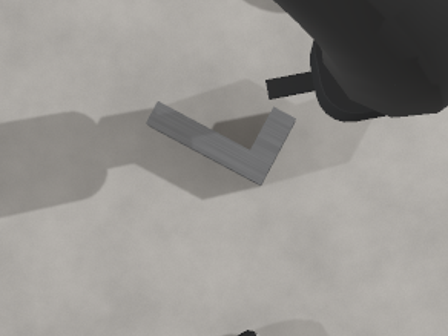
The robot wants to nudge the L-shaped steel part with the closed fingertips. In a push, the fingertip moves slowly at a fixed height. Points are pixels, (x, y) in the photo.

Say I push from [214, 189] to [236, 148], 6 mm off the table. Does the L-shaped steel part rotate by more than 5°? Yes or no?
Yes
